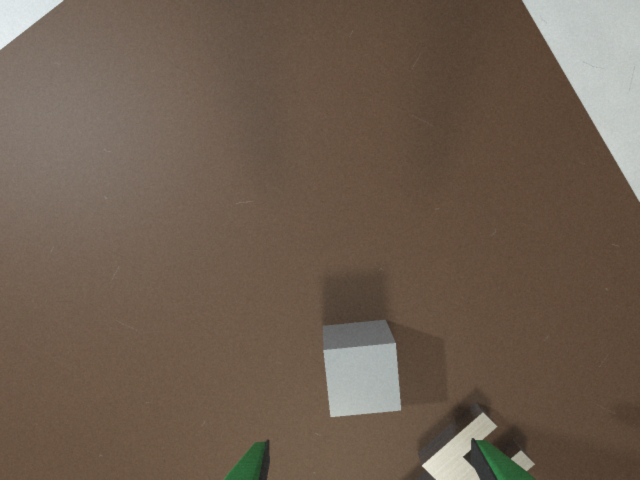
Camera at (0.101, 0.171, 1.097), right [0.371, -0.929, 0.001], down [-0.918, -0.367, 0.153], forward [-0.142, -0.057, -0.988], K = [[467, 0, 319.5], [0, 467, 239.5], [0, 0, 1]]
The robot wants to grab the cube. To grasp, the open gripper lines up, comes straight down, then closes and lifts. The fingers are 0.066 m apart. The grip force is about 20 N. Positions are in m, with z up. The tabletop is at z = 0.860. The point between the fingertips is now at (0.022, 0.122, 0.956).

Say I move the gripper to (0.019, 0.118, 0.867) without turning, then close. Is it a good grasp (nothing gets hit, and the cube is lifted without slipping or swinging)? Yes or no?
Yes

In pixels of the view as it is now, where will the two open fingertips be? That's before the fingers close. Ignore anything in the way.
(292, 355) and (420, 354)

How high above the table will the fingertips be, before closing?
0.007 m
